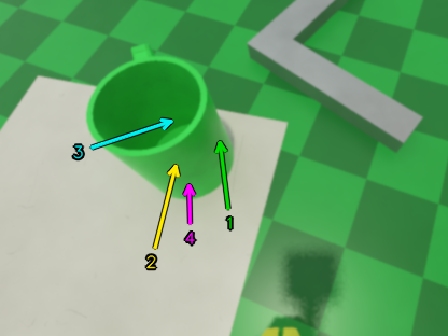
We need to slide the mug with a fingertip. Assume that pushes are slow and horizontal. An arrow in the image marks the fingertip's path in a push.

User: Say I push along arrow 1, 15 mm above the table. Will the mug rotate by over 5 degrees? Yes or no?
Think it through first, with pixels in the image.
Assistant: The push goes from (228, 208) to (220, 142).
In the image, it goes mostly up.
The center of mass is at (174, 132). Projected to the push's height, it's at (183, 145).
The push's line passes right of the center of mass.
Pushing up, right of the center of mass, turns it counterclockwise.
Answer: Yes
